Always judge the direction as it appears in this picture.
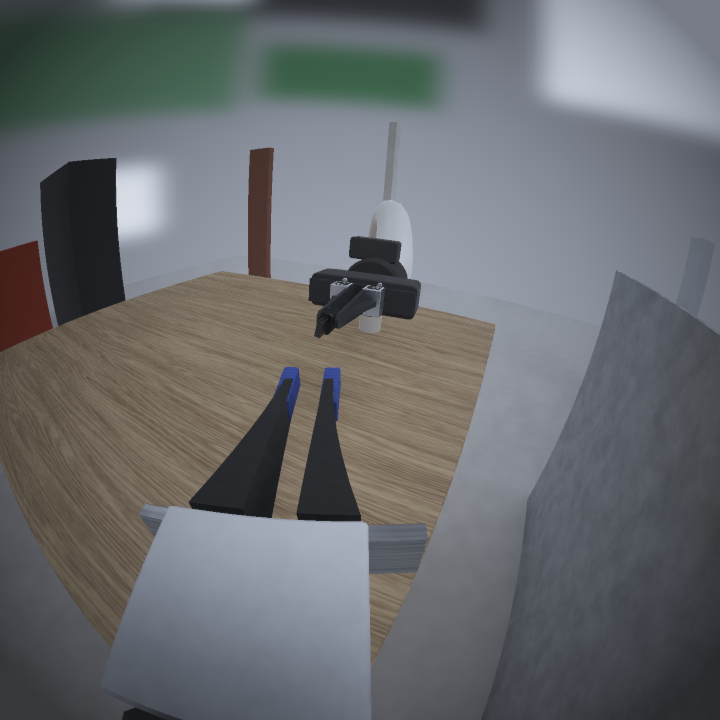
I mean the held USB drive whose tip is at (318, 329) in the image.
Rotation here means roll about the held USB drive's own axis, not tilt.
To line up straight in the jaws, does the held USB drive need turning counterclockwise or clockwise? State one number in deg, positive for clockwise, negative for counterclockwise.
-11.9
